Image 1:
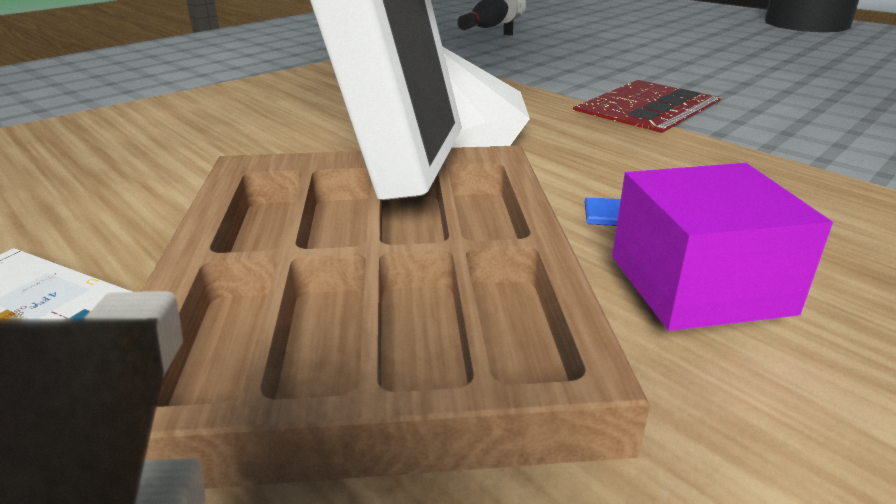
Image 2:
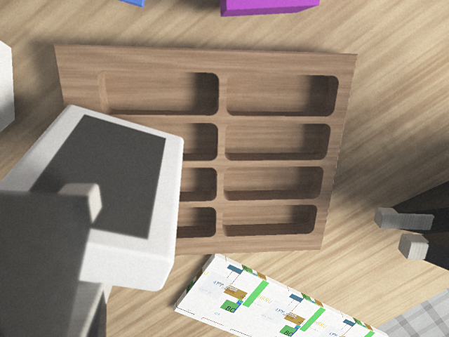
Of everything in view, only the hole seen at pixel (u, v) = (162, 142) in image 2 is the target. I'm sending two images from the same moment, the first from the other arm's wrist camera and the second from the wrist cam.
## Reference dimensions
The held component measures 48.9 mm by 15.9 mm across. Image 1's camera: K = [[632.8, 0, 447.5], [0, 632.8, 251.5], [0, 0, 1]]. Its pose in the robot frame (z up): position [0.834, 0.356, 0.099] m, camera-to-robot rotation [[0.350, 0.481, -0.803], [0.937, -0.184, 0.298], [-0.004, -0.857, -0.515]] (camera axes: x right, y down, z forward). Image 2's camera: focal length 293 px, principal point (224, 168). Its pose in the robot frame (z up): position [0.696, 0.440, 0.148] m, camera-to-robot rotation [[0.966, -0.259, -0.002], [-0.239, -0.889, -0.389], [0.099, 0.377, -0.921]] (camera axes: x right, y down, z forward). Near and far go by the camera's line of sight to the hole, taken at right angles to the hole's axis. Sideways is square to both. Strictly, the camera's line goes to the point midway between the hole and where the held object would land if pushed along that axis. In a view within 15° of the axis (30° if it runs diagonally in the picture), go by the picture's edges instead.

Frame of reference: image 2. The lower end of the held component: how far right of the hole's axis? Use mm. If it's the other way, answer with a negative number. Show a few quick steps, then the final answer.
Leading end at (125, 136), hole at (162, 142)
Gap along the axis ≈ 5.9 mm
Pushed straight in, it lands at (128, 132)
Its miss has a component of 34.8 px left
Scale that way ≈ 2.26 px/mm
Offset = 34.8 / 2.26 = 15.4 mm
Final answer: -15.4

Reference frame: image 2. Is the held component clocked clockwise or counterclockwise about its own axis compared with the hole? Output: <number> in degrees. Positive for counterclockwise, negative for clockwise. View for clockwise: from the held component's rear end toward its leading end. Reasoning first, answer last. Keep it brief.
Across its leading end, its midline runs from (67, 119) to (178, 151)
Matched to the hole, that would run from (68, 136) to (180, 136)
So it's rolled about 19° clockwise
Final answer: -19

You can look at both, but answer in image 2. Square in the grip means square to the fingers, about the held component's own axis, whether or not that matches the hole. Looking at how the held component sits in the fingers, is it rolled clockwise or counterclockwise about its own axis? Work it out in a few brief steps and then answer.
Across its leading end, its midline runs from (67, 119) to (178, 151)
Square in the fingers, that would run from (69, 136) to (180, 136)
So it's rolled about 19° clockwise
Final answer: Clockwise

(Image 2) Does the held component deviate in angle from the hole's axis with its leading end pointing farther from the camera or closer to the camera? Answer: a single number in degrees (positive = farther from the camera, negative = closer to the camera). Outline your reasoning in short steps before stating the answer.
Leading end at (125, 136)
30 mm back along its center line: (108, 178)
If it were straight, that would be at (107, 160)
The difference has a component of 16.6 px farther from the camera
At about 2.6 px/mm, that's 16.6 / 2.6 = 6.4 mm
Its rear end leans asin(6.4 / 30) = 12° that way, so its leading end points closer to the camera
Final answer: -12
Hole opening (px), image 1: (411, 200)
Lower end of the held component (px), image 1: (423, 161)
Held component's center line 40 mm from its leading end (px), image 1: (386, 33)
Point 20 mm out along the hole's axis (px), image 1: (409, 136)
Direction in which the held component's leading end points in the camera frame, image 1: [0.24, 0.83, 0.50]
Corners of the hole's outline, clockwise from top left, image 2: (102, 122), (218, 122), (217, 160), (107, 161)
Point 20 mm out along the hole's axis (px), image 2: (158, 157)
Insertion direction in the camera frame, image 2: [-0.10, -0.38, 0.92]
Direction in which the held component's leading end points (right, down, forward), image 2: [-0.07, -0.58, 0.81]
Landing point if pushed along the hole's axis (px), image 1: (423, 178)
